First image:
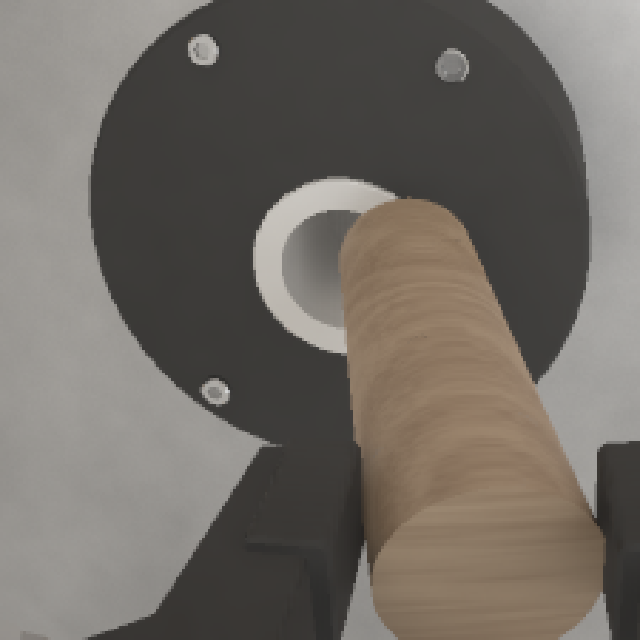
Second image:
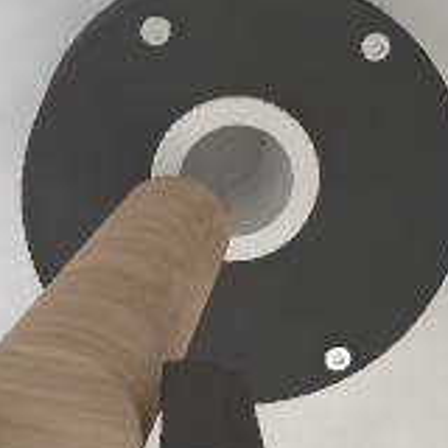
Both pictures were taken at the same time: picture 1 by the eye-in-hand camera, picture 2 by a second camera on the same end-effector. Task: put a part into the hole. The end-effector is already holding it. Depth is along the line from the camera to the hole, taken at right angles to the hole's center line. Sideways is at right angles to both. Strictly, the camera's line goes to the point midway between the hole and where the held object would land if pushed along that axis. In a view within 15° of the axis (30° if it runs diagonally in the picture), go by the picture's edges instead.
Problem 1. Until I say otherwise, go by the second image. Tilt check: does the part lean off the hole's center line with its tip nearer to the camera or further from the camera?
further
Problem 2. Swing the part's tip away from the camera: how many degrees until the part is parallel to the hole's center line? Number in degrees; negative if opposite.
-5
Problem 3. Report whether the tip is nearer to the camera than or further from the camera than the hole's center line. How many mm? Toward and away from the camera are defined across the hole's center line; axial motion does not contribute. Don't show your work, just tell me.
further, 2.3 mm
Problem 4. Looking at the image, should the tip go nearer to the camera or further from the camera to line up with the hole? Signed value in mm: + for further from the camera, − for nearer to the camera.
-2.3
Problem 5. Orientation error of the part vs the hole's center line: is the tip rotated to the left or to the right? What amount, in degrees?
right, 13 degrees
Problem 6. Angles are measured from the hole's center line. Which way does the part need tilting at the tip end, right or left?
Left
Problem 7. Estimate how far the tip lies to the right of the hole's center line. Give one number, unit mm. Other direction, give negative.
-16.1
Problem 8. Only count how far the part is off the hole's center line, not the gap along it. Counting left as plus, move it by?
-16.1 mm
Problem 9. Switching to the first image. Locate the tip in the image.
[407, 261]
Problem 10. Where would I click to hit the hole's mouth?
[344, 271]
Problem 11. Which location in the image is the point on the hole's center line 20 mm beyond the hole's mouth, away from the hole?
[320, 313]
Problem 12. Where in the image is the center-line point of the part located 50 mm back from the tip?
[442, 399]
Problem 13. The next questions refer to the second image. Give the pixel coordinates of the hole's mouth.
[236, 181]
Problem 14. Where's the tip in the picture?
[173, 231]
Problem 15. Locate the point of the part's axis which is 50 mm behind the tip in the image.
[117, 319]
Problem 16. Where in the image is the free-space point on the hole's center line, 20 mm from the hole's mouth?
[248, 206]
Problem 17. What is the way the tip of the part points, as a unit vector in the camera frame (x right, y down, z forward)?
[0.18, -0.25, 0.95]
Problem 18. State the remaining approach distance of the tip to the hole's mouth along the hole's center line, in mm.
12.0 mm
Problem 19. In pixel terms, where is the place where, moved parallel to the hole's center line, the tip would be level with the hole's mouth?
[169, 214]
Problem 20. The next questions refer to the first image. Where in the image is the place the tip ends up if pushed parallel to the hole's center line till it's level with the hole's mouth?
[416, 237]
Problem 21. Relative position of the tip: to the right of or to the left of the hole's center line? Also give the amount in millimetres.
right, 9.7 mm
